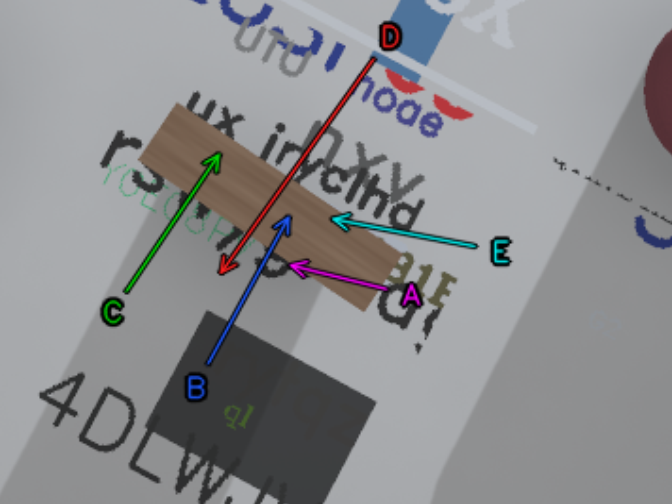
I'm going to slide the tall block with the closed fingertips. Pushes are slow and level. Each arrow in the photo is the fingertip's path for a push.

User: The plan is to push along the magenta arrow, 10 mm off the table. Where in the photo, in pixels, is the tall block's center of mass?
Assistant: [262, 206]

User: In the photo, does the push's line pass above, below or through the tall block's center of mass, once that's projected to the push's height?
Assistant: Below it

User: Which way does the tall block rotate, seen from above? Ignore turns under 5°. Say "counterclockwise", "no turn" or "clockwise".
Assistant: clockwise
